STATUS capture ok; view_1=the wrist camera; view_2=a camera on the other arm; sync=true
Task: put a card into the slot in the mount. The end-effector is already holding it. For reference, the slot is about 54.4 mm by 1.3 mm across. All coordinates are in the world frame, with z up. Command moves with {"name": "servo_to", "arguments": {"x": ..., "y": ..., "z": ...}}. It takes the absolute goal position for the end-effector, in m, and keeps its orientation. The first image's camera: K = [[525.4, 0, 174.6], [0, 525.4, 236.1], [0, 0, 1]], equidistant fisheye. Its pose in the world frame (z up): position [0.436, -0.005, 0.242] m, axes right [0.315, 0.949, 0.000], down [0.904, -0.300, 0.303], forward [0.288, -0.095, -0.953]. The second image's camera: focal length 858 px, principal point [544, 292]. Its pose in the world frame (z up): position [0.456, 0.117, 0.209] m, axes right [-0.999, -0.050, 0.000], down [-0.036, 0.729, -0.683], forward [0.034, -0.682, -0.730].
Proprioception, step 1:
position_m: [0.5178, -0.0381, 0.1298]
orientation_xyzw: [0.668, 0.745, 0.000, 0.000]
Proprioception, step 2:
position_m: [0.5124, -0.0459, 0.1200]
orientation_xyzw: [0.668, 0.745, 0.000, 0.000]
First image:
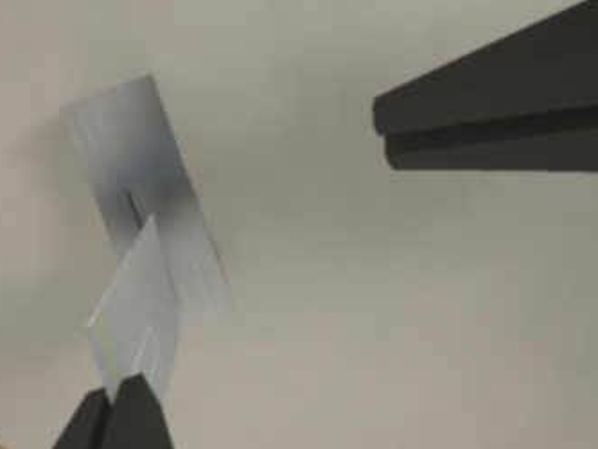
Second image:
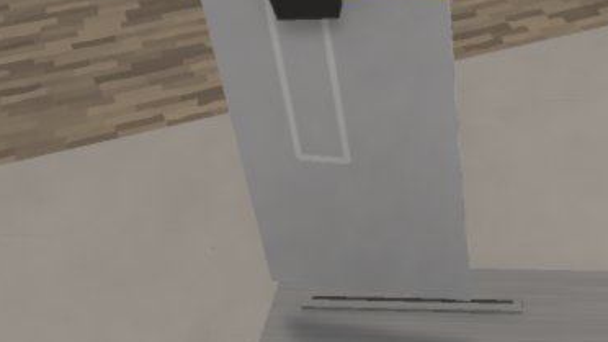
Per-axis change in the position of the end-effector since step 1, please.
[-0.0054, -0.0078, -0.0098]

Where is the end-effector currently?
[0.5124, -0.0459, 0.1200]

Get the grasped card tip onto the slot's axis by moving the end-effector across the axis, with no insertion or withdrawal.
{"name": "servo_to", "arguments": {"x": 0.5026, "y": -0.0496, "z": 0.1200}}
